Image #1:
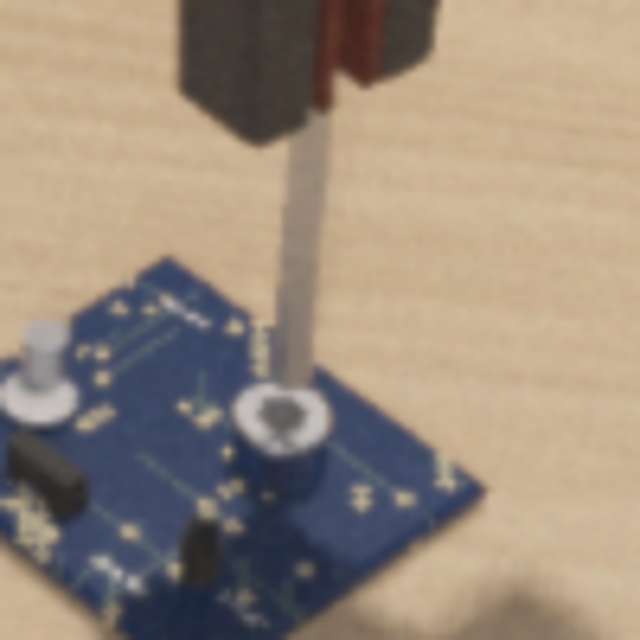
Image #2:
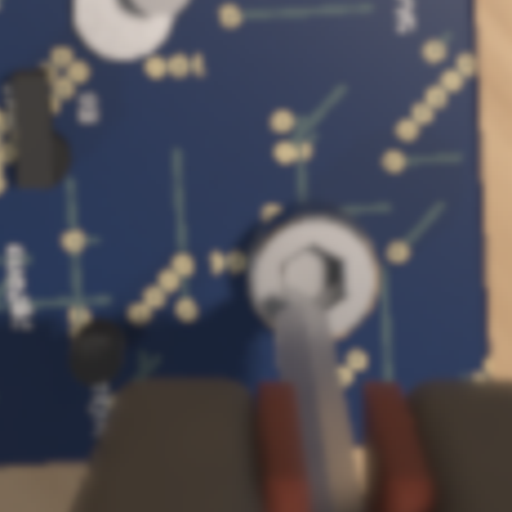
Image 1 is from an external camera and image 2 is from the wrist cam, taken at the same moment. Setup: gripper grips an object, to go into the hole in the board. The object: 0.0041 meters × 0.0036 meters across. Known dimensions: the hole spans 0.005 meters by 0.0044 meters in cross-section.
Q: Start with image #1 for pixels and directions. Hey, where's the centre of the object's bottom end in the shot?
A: (290, 380)
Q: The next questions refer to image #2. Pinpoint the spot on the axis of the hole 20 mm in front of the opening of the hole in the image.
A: (329, 354)
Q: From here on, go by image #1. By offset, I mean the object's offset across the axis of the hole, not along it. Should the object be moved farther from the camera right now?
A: Yes
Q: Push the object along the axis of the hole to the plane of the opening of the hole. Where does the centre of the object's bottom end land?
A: (286, 430)
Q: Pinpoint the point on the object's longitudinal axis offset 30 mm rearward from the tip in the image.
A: (309, 139)
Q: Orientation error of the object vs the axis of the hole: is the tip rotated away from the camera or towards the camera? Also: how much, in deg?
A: Away, 0.3°
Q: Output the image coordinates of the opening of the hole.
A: (282, 414)
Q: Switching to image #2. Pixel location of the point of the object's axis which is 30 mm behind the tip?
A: (321, 464)
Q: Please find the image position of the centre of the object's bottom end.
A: (302, 327)
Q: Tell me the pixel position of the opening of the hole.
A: (314, 280)
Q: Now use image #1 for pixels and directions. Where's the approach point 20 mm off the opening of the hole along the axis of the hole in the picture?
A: (295, 257)
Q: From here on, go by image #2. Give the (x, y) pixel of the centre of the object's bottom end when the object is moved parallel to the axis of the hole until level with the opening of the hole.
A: (298, 304)
